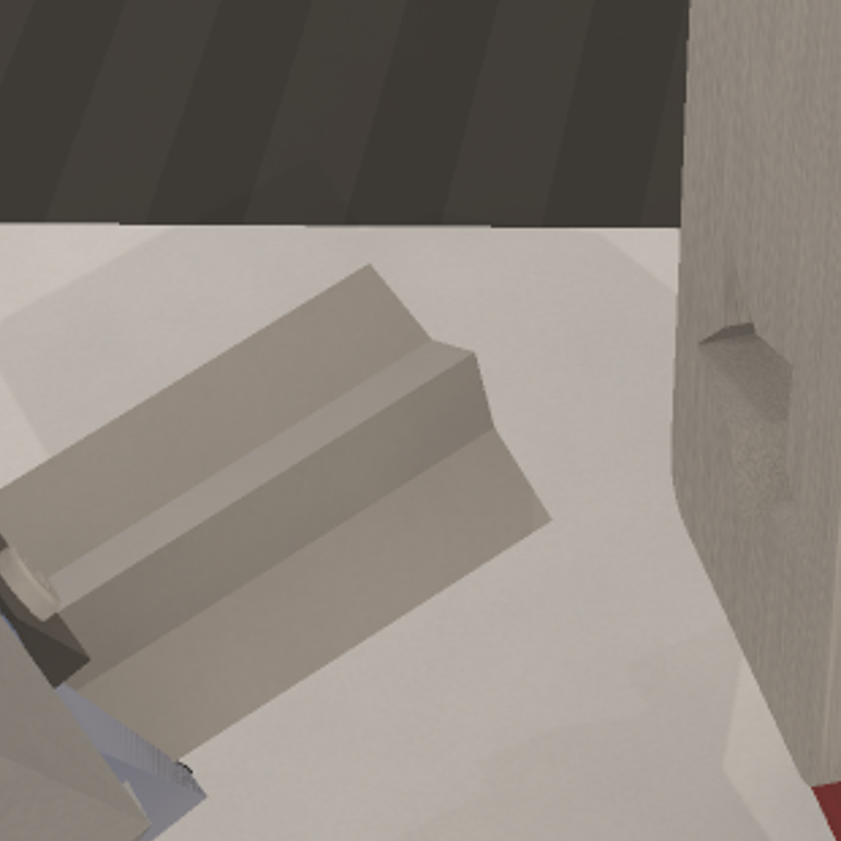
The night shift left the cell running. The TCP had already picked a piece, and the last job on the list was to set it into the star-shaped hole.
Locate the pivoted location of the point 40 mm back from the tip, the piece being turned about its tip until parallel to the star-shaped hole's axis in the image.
(41, 483)
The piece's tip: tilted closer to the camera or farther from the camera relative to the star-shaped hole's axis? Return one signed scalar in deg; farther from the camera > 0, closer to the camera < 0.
+6
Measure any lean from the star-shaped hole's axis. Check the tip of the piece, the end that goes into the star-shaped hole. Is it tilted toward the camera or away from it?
Away from it
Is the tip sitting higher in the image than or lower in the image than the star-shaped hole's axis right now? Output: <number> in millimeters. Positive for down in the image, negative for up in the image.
-5
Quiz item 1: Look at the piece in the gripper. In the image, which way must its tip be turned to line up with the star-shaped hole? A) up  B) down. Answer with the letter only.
B
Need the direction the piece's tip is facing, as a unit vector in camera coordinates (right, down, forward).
[0.81, -0.52, 0.26]
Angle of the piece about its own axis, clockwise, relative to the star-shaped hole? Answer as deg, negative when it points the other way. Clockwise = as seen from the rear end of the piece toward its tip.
-6
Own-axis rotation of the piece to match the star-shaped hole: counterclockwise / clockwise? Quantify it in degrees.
Clockwise, 6 degrees
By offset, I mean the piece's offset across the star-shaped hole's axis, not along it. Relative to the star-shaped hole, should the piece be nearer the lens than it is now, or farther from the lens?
Nearer
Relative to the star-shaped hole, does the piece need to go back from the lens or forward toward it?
Forward toward the lens, 3 mm.
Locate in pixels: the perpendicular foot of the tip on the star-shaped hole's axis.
(471, 461)
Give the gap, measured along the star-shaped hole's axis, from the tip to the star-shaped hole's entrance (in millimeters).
28 mm
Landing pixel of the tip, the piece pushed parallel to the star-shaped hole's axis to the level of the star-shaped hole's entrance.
(732, 356)
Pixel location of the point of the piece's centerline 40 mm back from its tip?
(103, 627)
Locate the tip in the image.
(454, 407)
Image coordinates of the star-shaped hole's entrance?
(751, 409)
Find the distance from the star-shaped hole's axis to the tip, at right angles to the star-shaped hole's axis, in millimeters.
6 mm
